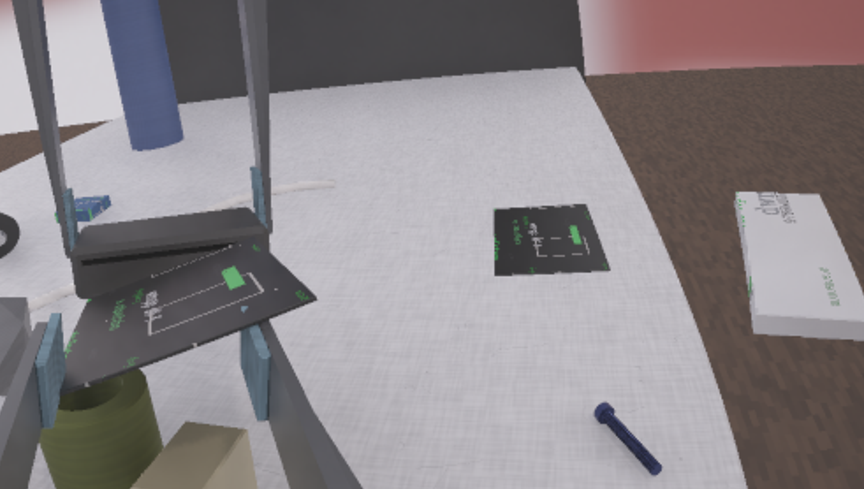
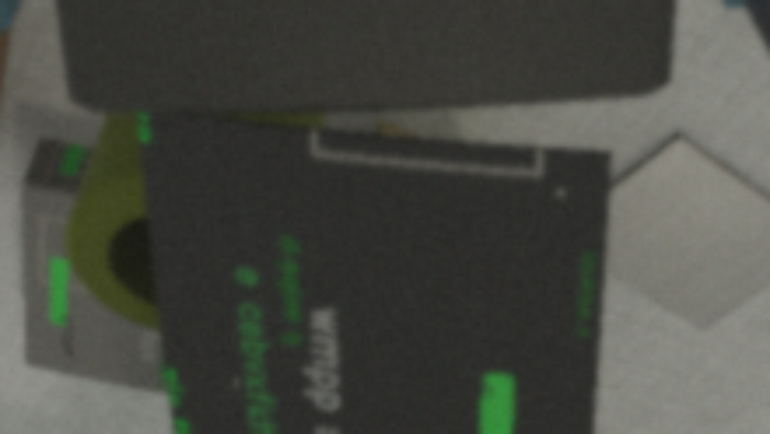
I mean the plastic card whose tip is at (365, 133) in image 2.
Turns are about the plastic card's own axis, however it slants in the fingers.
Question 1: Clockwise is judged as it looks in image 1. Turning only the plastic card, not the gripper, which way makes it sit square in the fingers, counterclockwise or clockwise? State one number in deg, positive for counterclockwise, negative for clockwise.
-19
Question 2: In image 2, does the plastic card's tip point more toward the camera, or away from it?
Toward
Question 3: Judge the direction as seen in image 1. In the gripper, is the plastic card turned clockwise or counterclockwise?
Counterclockwise
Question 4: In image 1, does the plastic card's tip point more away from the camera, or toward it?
Away
